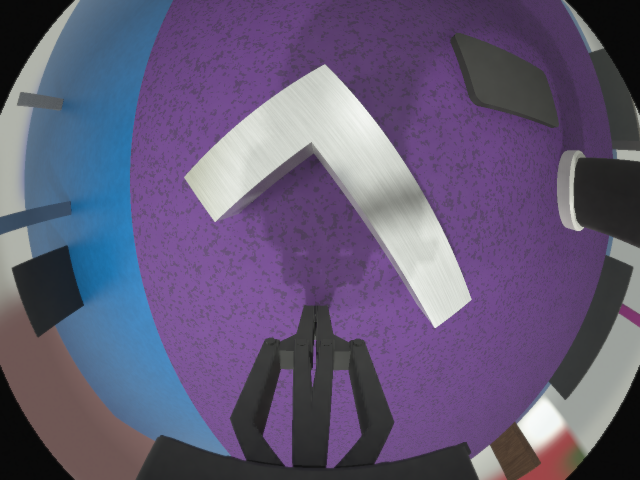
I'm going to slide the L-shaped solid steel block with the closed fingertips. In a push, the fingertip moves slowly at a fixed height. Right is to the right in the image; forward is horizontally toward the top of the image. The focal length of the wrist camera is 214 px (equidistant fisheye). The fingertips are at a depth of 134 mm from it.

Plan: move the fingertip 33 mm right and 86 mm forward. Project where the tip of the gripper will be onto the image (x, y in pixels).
(374, 176)

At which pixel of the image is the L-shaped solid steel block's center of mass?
(351, 192)

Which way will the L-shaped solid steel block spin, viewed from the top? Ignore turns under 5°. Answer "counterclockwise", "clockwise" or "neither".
counterclockwise

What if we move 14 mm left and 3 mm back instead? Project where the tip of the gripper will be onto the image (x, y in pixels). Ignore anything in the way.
(294, 317)

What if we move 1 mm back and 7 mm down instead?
(316, 309)

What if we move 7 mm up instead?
(315, 320)
